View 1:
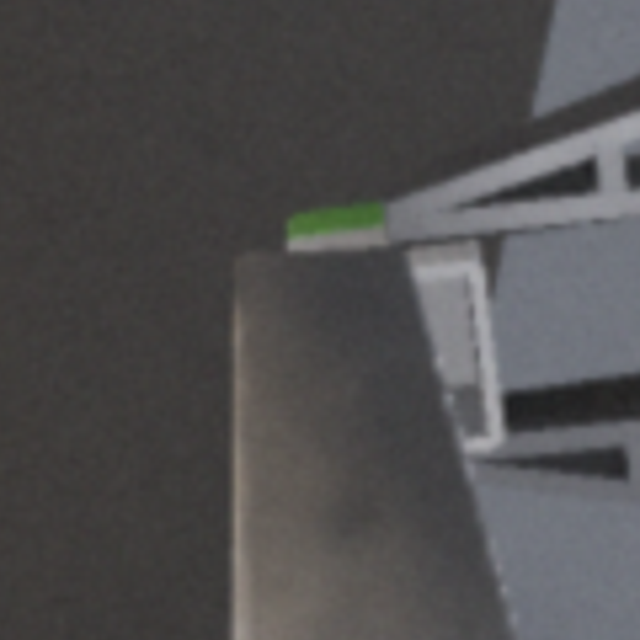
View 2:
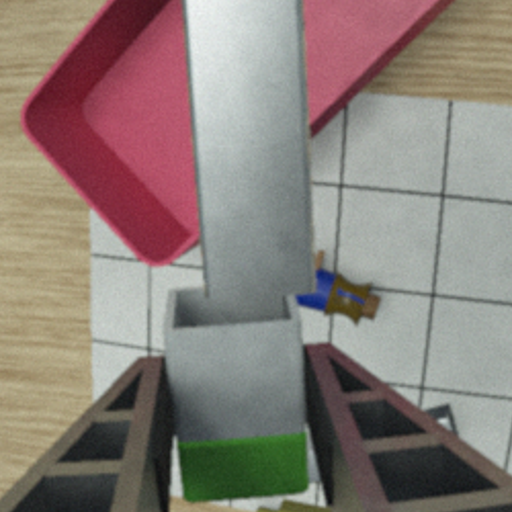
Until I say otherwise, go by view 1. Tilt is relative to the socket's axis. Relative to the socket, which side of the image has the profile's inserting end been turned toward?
Left
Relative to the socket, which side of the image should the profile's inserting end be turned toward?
Right
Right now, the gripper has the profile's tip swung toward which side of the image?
Left
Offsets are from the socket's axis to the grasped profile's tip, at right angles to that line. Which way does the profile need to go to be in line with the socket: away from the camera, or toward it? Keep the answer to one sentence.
It needs to go away from the camera.
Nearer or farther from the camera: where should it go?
farther
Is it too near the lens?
Yes
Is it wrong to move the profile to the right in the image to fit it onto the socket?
No
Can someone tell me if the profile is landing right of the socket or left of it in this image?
It's landing left of it.
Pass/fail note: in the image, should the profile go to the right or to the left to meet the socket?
To the right
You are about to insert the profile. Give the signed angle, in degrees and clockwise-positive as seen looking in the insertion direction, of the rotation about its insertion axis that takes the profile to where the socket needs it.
-5.2°
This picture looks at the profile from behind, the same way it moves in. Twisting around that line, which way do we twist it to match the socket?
Counterclockwise.
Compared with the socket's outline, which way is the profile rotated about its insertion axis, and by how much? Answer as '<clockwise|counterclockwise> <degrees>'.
clockwise 5.2
